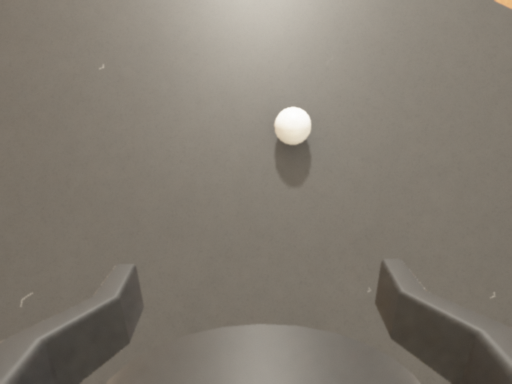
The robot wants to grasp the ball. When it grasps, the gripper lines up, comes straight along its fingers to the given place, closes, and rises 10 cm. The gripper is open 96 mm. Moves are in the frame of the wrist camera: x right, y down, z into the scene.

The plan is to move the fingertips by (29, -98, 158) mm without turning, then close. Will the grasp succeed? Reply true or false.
true
